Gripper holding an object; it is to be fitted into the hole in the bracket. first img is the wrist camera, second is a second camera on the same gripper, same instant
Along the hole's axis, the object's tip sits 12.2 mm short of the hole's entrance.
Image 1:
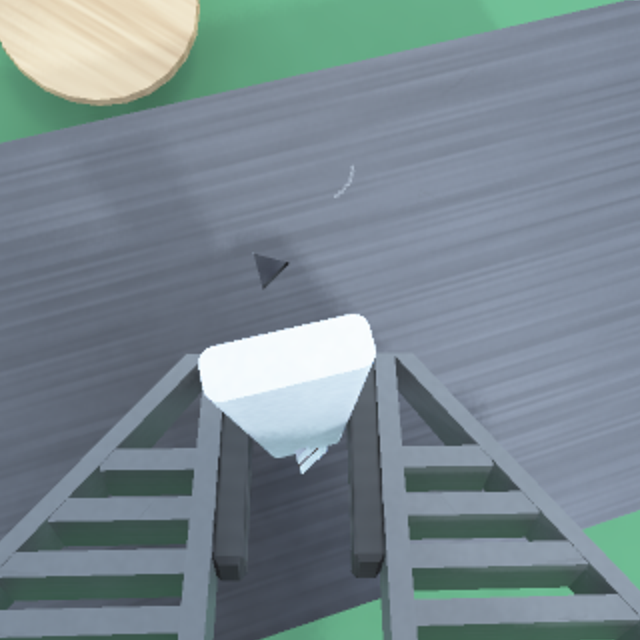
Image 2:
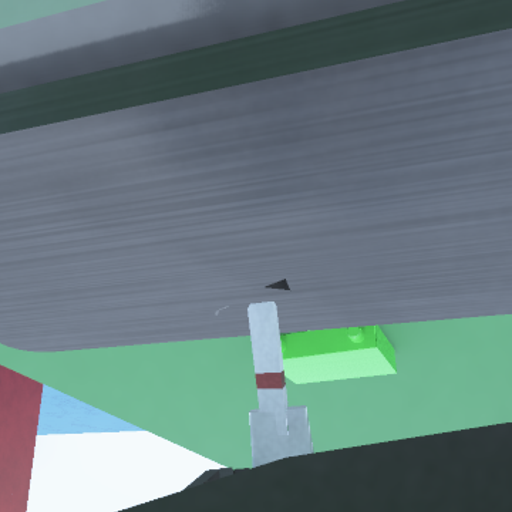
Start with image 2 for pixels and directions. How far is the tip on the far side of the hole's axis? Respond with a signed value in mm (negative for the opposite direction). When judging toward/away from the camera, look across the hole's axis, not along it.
-22.0
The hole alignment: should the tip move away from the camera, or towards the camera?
Away
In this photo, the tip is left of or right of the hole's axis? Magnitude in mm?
2.2 mm left
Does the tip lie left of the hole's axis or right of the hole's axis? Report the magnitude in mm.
2.2 mm left
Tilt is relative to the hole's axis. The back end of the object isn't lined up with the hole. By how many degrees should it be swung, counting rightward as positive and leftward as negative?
-5°
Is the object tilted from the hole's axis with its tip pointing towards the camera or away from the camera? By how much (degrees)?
22° towards
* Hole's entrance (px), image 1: (269, 268)
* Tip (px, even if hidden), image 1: (308, 455)
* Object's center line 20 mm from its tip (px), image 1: (302, 430)
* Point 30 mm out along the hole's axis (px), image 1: (285, 279)
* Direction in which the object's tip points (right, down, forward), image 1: [-0.04, 0.35, 0.94]
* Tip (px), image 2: (264, 302)
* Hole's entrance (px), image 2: (279, 285)
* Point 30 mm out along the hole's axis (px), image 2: (285, 467)
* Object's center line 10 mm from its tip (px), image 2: (274, 380)
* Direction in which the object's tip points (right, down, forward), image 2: [-0.11, -0.99, 0.03]
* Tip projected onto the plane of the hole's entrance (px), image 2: (263, 219)
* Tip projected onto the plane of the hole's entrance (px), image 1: (298, 431)
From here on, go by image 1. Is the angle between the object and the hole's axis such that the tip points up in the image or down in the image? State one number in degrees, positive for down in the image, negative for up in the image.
22
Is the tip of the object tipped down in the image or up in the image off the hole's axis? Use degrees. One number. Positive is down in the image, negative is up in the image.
22
